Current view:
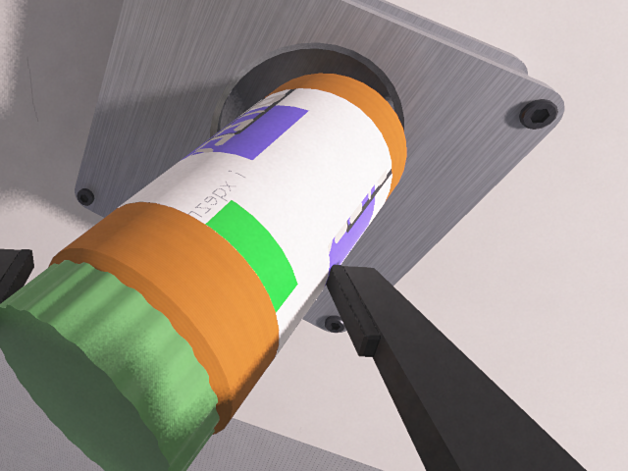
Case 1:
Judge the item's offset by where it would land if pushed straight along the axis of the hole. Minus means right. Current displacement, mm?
-7.0 mm
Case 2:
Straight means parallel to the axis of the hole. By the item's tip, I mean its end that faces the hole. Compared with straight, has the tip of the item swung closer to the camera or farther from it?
closer
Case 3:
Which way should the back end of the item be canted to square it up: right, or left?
It should be canted right.
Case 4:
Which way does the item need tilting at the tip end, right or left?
Left
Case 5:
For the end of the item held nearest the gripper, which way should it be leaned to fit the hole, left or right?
right
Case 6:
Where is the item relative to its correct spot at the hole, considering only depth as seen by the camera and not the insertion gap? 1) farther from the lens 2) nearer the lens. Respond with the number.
2
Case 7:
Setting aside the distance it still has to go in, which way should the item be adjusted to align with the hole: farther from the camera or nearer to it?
Farther
